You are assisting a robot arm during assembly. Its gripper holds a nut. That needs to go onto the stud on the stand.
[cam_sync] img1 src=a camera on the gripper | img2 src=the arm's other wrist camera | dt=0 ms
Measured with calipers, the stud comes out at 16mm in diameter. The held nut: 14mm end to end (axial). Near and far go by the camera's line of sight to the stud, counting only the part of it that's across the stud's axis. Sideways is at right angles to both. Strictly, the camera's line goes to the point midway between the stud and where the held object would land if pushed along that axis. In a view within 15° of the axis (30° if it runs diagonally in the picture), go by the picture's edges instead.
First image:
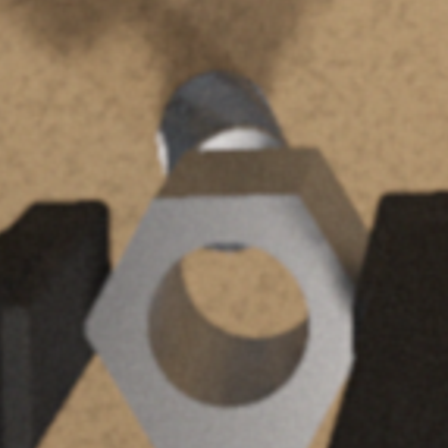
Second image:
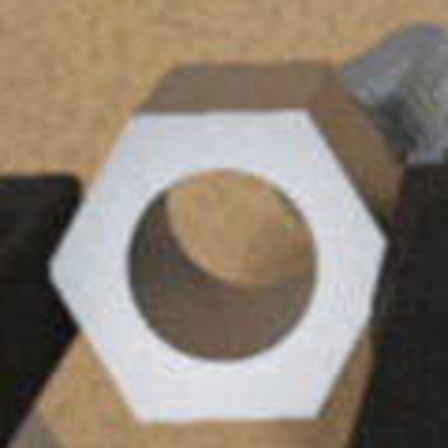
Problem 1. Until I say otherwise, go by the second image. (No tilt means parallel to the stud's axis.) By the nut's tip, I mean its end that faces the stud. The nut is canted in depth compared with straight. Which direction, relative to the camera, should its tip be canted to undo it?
Toward the camera
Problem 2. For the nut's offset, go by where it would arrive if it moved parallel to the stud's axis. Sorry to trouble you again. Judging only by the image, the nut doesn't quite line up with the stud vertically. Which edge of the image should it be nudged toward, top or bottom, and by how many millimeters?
Bottom, 2.0 mm
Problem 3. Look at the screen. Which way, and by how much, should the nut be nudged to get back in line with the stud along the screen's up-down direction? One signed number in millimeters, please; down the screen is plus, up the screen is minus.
+2.0 mm
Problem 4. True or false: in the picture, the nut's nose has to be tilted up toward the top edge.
False
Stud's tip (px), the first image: (238, 190)
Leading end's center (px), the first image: (256, 262)
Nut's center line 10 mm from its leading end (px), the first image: (236, 307)
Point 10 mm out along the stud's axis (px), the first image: (249, 223)
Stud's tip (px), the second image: (329, 166)
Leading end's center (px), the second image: (255, 197)
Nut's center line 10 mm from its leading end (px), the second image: (231, 246)
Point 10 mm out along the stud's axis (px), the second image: (279, 206)
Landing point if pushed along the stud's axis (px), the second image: (328, 141)
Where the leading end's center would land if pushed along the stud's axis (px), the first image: (238, 211)
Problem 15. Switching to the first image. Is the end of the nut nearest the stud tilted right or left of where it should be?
right
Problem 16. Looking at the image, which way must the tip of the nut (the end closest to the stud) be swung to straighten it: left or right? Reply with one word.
left
